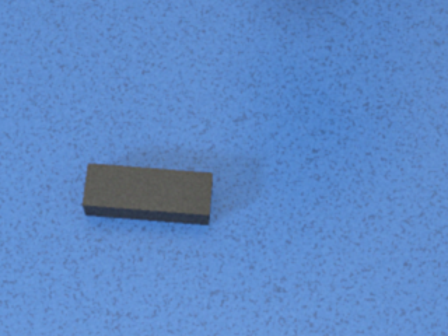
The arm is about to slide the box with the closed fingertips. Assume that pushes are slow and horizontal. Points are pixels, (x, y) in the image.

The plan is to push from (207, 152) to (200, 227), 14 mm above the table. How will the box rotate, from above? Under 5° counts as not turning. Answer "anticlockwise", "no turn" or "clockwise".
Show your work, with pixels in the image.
In the image, it goes mostly down.
The center of mass is at (148, 194).
The push's line passes right of the center of mass.
Pushing down, right of the center of mass, turns it clockwise.
Answer: clockwise
